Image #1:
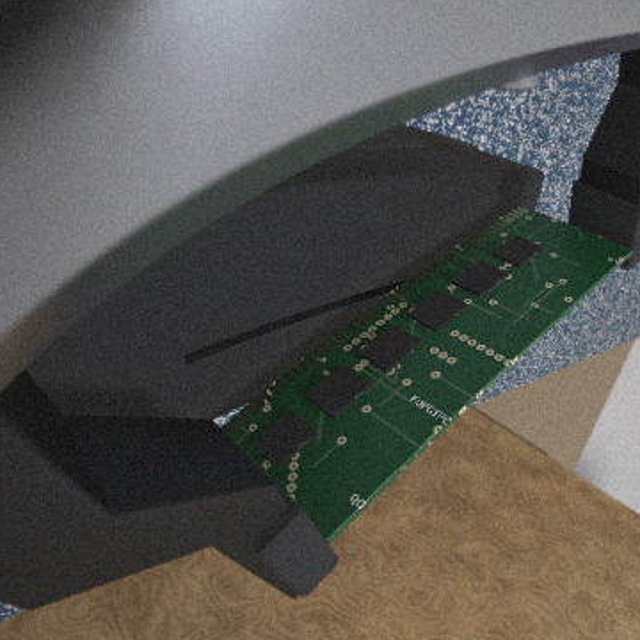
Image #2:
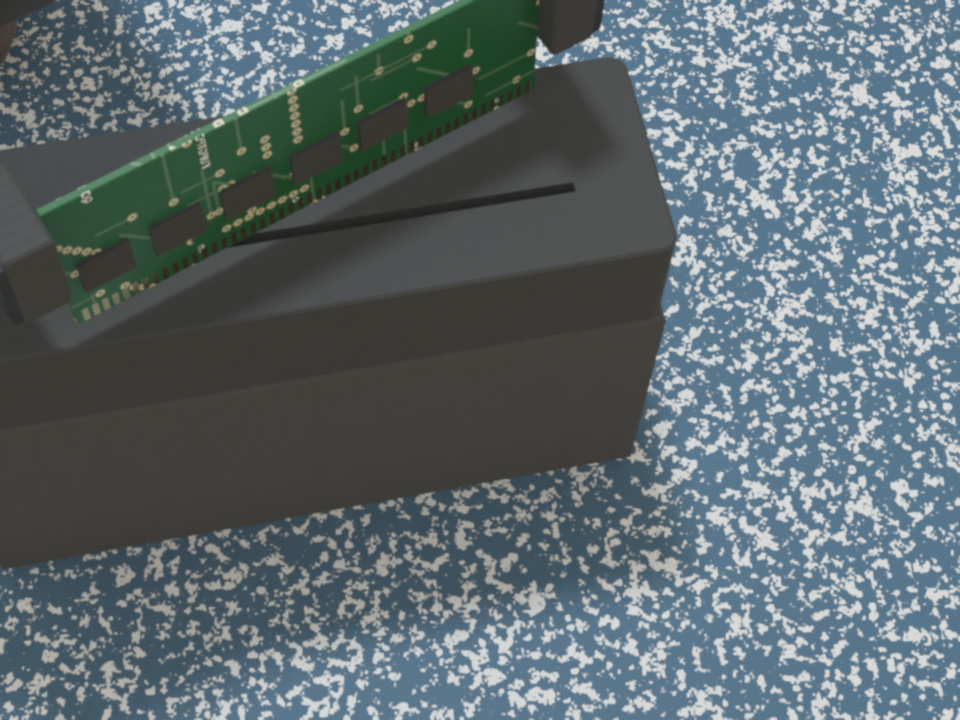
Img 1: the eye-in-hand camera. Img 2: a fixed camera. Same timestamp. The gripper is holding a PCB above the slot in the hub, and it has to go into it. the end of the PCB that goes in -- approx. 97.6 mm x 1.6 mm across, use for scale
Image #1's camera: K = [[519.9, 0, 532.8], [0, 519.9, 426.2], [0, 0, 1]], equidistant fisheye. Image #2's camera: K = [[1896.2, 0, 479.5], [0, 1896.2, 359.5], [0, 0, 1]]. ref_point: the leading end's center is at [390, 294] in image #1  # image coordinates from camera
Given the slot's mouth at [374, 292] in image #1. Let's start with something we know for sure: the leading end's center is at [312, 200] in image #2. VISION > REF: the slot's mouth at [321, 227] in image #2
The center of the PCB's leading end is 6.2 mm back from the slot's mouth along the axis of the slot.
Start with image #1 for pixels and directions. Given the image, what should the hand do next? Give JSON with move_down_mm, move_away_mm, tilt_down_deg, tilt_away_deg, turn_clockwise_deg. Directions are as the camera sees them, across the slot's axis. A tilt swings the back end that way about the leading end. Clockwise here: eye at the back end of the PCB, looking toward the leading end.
{"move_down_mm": 1.5, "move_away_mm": 2.2, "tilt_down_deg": 1, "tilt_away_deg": 2, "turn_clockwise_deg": 21}
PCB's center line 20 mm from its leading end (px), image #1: [454, 328]
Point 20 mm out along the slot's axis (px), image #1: [435, 327]
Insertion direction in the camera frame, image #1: [-0.81, -0.50, 0.30]
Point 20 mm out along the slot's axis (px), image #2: [316, 170]
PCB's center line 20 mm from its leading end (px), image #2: [304, 137]
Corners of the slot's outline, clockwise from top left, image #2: [69, 263], [563, 183], [565, 193], [70, 273]
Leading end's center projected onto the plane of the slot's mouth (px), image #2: [313, 217]
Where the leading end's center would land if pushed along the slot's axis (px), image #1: [372, 284]
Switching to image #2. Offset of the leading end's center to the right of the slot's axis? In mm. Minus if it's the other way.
-1.2
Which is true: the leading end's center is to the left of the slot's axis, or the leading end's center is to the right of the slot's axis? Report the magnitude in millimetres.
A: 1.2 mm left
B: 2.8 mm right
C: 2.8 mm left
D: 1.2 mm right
A
